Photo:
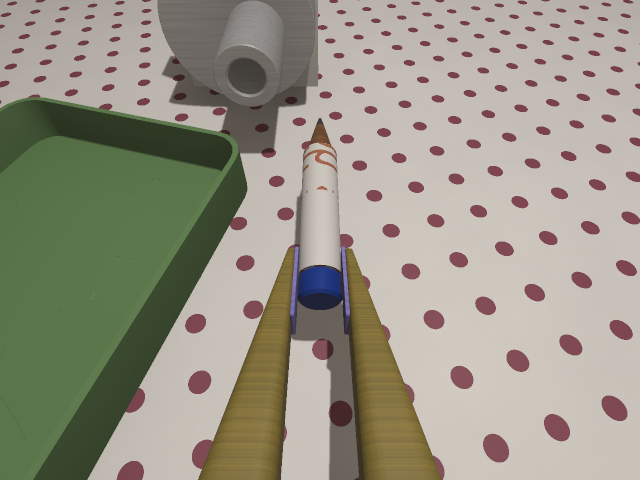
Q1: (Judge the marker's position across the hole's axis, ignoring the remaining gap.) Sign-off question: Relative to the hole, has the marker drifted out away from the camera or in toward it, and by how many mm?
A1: Out away from the camera, 11.9 mm

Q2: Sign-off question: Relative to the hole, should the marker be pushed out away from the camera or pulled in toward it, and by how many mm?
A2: In toward the camera, 11.9 mm

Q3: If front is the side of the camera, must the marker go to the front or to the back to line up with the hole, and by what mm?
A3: To the front, 11.9 mm.

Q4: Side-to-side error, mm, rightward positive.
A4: 33.9 mm

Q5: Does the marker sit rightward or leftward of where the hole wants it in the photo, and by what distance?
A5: Rightward, 33.9 mm

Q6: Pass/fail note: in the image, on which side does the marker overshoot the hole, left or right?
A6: Right
